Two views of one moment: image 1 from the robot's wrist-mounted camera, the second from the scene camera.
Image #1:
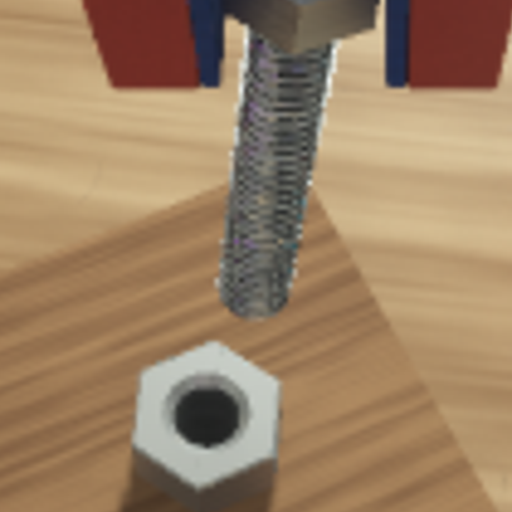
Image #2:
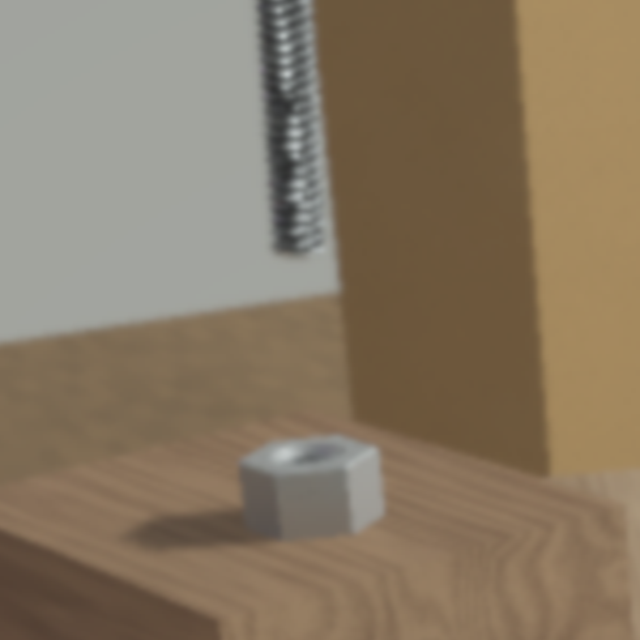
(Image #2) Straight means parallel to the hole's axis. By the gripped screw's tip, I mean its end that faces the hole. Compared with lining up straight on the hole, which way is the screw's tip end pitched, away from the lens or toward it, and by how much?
Away from the lens, 5°
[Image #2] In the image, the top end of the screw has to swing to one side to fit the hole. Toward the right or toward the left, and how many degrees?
Toward the left, 2°
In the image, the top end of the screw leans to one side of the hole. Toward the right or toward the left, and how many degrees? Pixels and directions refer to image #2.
Toward the right, 2°
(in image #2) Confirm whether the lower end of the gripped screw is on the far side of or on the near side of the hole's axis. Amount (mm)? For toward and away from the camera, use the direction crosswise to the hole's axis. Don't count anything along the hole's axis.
Near side, 6.3 mm
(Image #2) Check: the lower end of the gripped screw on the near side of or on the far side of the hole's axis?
Near side
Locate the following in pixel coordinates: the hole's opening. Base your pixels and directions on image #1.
(206, 412)
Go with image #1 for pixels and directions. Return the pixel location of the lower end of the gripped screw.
(253, 290)
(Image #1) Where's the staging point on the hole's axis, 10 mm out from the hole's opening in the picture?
(202, 379)
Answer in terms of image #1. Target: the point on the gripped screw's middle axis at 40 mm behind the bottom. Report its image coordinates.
(288, 60)
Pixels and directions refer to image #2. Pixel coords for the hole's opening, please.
(307, 453)
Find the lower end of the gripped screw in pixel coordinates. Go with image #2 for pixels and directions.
(299, 250)
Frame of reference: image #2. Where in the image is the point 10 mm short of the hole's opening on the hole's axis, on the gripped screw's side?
(300, 385)
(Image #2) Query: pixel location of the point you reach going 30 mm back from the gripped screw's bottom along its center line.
(284, 28)
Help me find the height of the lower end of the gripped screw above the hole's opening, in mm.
30.3 mm
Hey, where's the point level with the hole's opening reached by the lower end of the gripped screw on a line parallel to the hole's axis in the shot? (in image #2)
(322, 463)
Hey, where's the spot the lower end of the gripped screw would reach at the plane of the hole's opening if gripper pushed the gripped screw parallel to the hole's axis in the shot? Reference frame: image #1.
(259, 403)
